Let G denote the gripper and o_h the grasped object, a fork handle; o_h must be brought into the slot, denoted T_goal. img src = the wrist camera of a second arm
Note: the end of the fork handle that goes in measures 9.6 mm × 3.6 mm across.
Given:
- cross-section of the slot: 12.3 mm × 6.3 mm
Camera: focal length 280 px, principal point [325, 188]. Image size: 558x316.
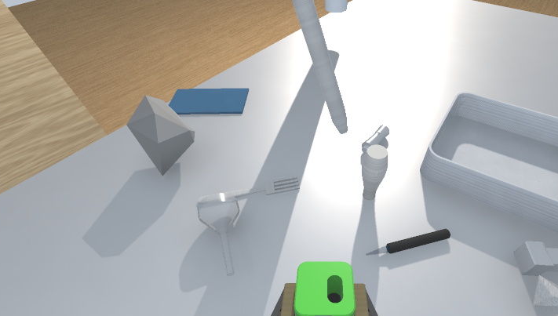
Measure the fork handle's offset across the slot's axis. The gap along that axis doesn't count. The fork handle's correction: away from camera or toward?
Toward the camera.
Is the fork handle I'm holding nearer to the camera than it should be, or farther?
It's farther than it should be.
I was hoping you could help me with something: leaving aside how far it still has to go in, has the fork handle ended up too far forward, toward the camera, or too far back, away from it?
back
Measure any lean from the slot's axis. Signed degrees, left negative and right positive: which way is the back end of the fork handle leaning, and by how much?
-18°
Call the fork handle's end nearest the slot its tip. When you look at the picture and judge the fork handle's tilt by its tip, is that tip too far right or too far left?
The tip is too far right.
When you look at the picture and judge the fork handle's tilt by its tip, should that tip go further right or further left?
The tip should go further left.
